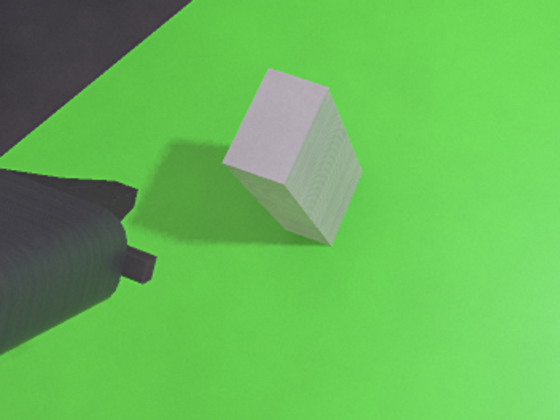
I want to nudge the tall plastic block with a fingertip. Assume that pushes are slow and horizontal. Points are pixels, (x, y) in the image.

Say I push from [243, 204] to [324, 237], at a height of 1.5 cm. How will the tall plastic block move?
It slides, and turns counterclockwise by about 50° (seen from above).
